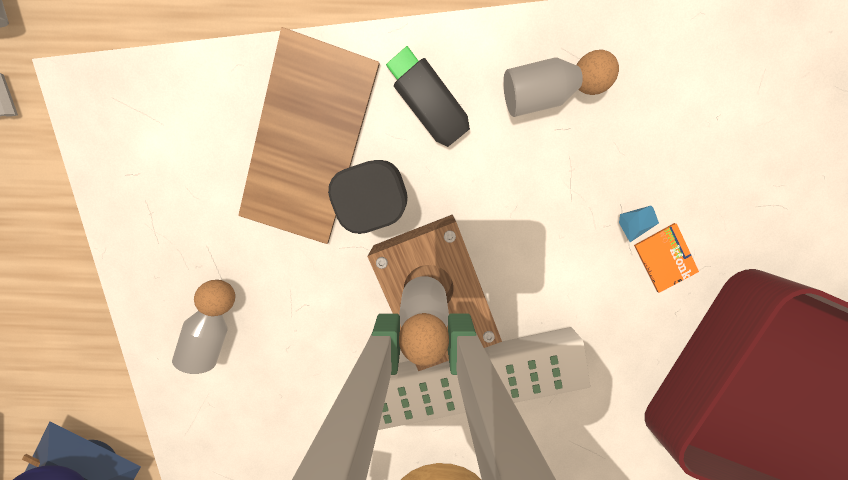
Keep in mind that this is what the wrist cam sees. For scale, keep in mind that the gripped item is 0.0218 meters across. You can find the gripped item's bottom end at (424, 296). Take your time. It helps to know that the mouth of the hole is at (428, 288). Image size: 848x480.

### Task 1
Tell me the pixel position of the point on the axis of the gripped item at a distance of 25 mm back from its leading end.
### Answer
(424, 319)
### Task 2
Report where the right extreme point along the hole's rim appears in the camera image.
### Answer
(453, 288)
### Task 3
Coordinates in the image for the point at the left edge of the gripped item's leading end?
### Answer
(403, 297)
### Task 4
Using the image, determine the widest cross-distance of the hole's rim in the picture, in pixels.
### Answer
50 px
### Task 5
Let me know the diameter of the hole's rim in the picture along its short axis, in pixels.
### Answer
47 px
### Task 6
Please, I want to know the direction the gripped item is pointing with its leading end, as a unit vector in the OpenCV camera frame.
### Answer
[0.00, -0.24, 0.97]
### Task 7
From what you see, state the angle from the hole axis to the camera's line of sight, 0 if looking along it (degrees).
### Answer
20°
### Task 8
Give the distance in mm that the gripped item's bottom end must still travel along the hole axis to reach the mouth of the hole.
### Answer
2.3 mm
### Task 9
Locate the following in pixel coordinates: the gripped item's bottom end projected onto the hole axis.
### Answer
(428, 290)
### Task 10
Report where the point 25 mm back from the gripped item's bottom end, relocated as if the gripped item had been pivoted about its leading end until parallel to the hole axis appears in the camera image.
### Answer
(424, 318)
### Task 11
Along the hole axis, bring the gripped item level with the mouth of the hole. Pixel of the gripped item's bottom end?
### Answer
(424, 295)
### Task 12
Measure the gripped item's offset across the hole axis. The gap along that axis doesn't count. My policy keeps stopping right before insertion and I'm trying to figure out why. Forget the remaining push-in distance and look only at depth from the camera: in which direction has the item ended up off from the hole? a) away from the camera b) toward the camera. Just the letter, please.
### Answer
a
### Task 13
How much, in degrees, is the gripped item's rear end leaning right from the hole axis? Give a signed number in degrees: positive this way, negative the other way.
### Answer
0
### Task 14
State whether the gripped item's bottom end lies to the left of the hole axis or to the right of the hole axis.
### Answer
Left
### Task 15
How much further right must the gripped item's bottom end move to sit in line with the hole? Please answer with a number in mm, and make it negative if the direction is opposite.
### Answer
+2.3
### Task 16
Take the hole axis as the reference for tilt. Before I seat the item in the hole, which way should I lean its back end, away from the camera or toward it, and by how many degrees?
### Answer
Toward the camera, by 2 degrees.
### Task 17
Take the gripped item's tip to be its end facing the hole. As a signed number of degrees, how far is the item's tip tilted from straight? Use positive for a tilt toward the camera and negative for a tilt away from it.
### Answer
+2°
